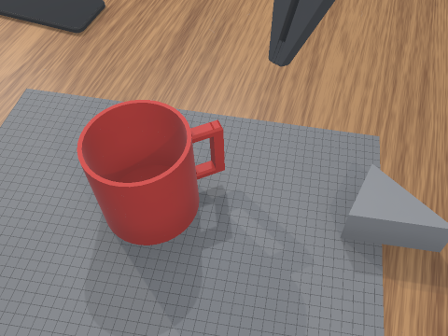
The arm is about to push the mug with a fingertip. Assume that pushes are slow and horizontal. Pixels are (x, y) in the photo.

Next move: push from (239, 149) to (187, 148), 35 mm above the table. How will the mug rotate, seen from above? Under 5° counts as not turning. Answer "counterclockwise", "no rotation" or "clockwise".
counterclockwise
